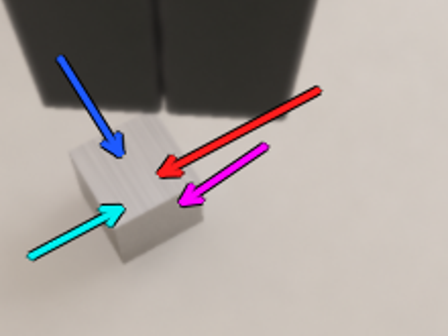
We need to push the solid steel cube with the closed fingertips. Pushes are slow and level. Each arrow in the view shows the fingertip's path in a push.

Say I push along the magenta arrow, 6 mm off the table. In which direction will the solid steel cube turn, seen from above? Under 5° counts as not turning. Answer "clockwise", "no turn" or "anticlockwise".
clockwise
